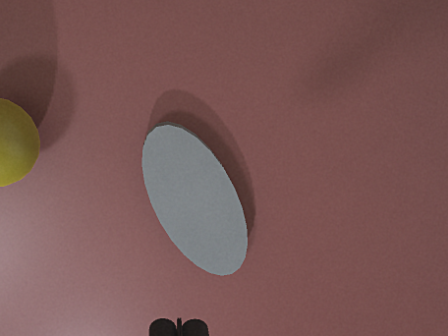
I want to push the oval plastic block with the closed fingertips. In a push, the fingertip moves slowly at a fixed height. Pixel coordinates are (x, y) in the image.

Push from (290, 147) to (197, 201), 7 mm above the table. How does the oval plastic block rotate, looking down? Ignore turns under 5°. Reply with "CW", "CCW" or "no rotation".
no rotation
